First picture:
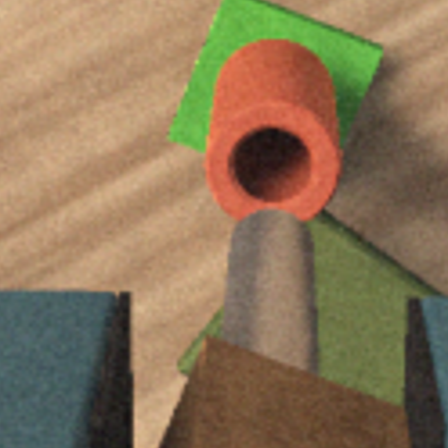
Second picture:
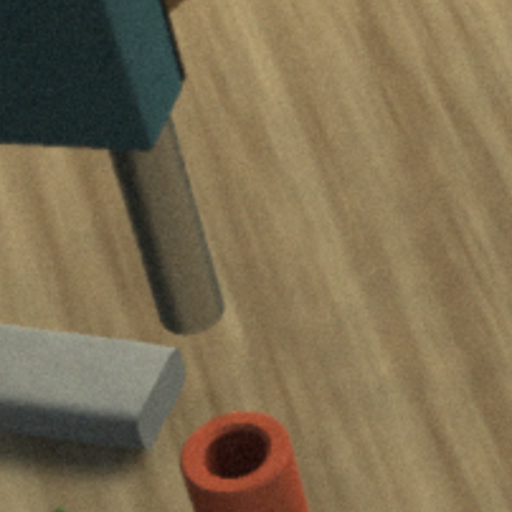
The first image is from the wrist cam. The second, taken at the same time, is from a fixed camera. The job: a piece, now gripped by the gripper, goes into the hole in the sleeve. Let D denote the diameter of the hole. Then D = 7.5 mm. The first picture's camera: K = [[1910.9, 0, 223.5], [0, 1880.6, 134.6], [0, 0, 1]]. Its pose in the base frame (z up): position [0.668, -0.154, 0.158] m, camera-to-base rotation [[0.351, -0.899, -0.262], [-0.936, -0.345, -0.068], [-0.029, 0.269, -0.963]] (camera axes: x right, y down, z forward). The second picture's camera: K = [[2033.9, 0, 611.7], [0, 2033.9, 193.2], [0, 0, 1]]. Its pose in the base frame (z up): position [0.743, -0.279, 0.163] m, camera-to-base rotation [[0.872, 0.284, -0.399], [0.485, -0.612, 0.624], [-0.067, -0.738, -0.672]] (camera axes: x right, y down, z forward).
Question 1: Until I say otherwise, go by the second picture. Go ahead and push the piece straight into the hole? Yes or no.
Yes. It's lined up and straight, so push it straight in.
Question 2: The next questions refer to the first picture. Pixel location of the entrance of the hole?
(273, 167)
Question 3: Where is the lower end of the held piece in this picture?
(271, 248)
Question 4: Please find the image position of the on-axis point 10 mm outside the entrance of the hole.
(272, 199)
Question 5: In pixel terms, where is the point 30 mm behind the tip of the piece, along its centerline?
(269, 391)
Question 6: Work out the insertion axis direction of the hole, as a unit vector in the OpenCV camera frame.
[0.03, -0.27, 0.96]
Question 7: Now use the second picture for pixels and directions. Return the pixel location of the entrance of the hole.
(234, 451)
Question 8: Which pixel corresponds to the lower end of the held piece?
(192, 311)
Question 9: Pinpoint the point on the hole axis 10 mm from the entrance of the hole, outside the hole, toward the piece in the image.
(217, 392)
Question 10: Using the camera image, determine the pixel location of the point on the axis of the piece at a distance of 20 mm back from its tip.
(151, 173)
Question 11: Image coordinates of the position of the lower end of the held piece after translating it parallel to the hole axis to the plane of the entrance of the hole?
(233, 450)
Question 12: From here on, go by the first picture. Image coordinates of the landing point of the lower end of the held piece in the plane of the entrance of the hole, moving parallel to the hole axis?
(272, 169)
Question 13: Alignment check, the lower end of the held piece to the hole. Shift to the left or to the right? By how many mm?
0 mm
